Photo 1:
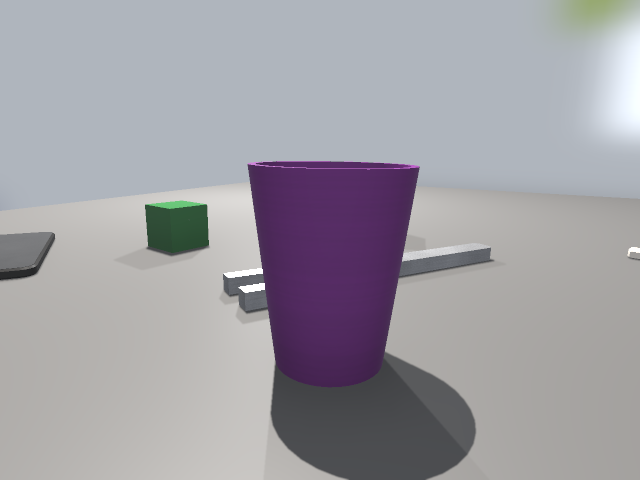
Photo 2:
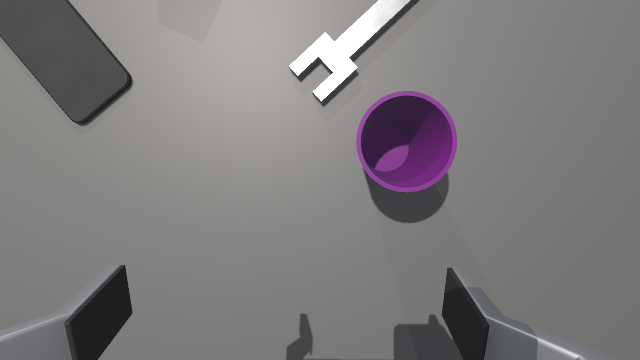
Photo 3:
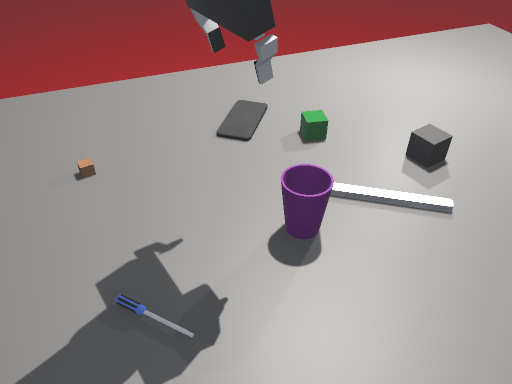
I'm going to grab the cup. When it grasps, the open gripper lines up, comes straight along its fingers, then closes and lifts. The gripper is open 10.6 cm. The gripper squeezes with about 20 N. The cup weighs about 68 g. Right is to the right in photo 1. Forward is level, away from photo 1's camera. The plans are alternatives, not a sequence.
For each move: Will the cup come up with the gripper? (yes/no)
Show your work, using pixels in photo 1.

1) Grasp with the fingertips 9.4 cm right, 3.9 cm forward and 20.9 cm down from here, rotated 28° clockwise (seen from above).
Open fingertips: (265, 243) and (444, 287)
Their height above the table: 5.1 cm
Way in: clear.
The fingers overlap it by 4.9 cm from their tips.
Width at the pads: 7.3 cm
Once gripped, the pads press on it about 5° from head-on.
Weight: about 68 g
Center of mass: (330, 270)
The pads can hold that.
Answer: yes

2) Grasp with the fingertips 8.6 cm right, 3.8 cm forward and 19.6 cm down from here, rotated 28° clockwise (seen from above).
Open fingertips: (249, 220) and (426, 255)
Their height above the table: 6.4 cm
Way in: clear.
The fingers overlap it by 3.6 cm from their tips.
Width at the pads: 7.4 cm
Once gripped, the pads press on it about 10° from head-on.
Weight: about 68 g
Center of mass: (330, 270)
The pads can hold that.
Answer: yes
